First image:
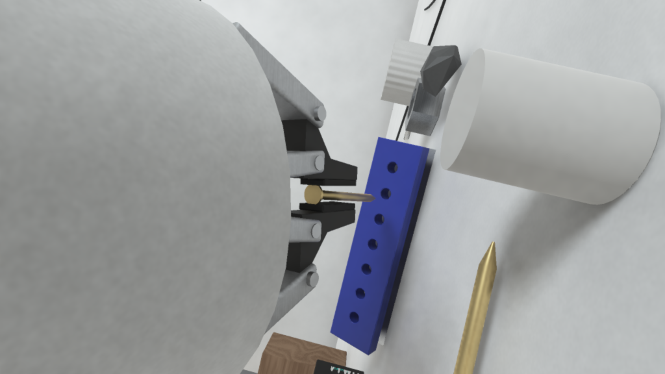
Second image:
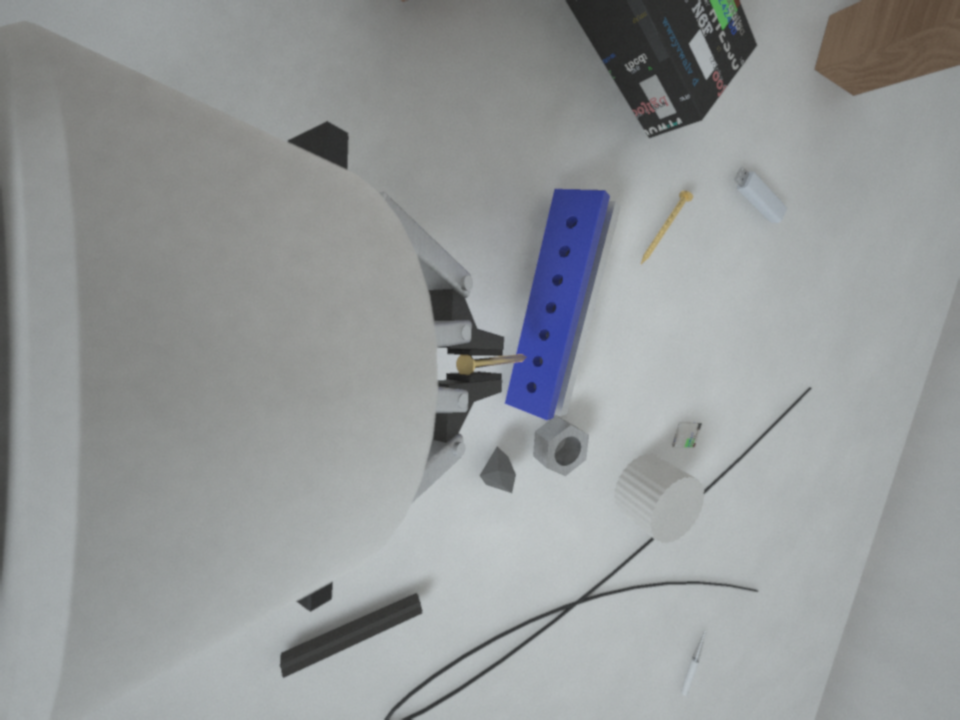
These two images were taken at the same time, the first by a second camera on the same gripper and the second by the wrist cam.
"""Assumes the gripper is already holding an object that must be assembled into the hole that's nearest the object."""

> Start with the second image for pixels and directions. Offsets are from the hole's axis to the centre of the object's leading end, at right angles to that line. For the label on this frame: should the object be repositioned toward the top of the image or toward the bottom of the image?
Bottom
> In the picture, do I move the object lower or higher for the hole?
Move it lower in the picture.
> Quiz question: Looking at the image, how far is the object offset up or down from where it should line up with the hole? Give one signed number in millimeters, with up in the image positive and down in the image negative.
+2.0 mm
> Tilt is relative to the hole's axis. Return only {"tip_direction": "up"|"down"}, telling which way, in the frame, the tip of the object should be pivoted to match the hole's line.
{"tip_direction": "down"}
